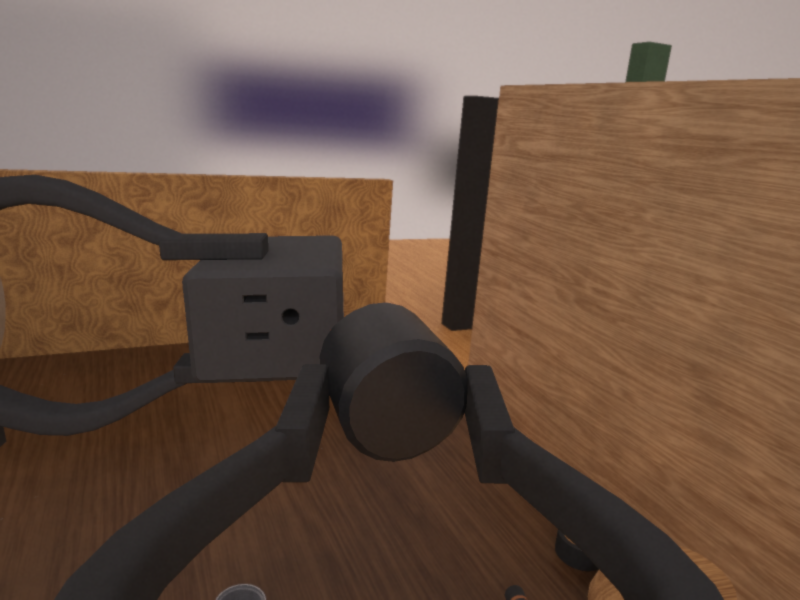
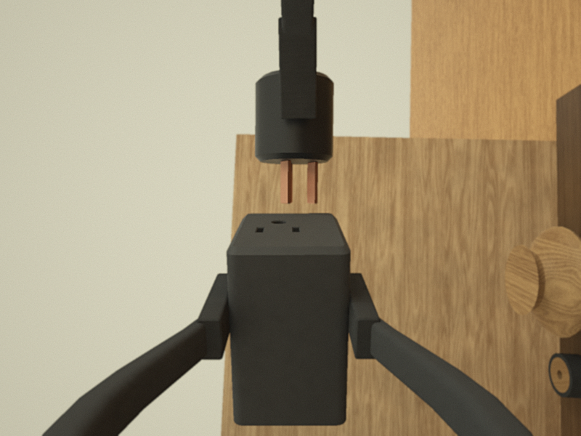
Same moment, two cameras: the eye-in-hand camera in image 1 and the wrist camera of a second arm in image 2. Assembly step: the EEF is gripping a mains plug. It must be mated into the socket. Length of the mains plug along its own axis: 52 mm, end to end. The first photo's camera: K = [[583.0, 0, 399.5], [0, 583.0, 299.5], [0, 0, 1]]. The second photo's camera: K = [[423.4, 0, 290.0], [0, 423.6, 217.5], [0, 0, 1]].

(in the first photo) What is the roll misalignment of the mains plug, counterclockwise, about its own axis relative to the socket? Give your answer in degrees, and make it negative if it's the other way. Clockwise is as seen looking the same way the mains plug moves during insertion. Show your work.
Across its tip, its midline runs from (340, 346) to (383, 320)
Matched to the socket, that would run from (337, 335) to (386, 331)
So it's rolled about 28° counterclockwise
=> 28

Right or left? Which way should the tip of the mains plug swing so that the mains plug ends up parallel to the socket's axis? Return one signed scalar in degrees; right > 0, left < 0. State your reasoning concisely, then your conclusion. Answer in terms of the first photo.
Tip at (361, 333)
50 mm back along its center line: (405, 402)
If it were straight, that would be at (368, 402)
The difference has a component of 36.9 px right
At about 4.02 px/mm, that's 36.9 / 4.02 = 9.2 mm
Its back end leans asin(9.2 / 50) = 11° that way, so its tip points left
=> 11

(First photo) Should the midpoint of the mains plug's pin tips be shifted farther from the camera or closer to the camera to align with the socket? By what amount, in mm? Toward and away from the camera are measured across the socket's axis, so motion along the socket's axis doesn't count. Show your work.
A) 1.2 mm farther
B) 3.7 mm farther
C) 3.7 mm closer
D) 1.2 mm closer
The first photo: tip at (361, 333), socket at (272, 317)
The second photo: tip at (293, 203), socket at (278, 225)
Let g be the gap along the axis, d the offset away from the first photo's camera, and s the offset to the right in the first photo
s ≈ 29.3 mm
In the first photo it looks -4.5 mm out along the axis: 0.33 g + 0.92 d - 0.22 s = -4.5
In the second photo it looks 9.5 mm out along the axis: 0.97 g - 0.05 d + 0.24 s = 9.5
Solving: g = 2.6 mm, d = 1.2 mm
=> D
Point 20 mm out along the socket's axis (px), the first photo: (264, 339)
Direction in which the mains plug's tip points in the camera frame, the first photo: [-0.28, -0.29, 0.92]
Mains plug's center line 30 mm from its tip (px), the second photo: (293, 132)
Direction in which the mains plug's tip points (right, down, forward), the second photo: [-0.01, 1.00, 0.05]
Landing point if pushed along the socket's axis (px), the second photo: (293, 209)
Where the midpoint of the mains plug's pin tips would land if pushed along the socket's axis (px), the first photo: (361, 330)

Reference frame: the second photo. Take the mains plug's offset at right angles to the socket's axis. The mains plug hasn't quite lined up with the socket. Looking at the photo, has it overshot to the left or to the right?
It has overshot to the right.

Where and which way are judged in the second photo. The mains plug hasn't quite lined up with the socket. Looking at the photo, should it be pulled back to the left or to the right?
It should be pulled back to the left.
